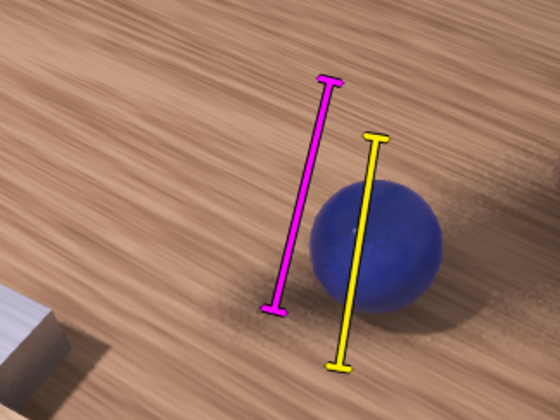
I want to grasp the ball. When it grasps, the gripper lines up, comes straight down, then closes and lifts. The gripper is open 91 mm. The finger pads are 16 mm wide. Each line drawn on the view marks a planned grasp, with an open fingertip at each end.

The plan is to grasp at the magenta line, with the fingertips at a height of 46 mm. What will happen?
The fingers miss it, and close on air.
